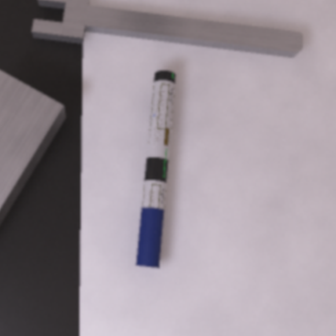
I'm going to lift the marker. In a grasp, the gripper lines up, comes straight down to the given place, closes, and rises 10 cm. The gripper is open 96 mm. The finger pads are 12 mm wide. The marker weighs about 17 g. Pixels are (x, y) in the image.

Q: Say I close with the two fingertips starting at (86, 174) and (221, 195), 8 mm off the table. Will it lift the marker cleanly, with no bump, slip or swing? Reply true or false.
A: true
